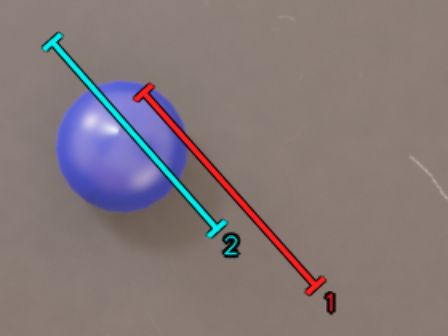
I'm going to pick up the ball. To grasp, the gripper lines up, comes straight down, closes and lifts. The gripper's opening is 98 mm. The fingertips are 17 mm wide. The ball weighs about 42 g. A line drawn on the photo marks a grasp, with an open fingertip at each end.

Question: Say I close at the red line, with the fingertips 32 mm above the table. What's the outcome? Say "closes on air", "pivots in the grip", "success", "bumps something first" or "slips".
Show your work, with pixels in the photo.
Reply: Open fingertips: (143, 92) and (315, 285)
Way in: a finger hits the ball at (128, 96).
Answer: bumps something first
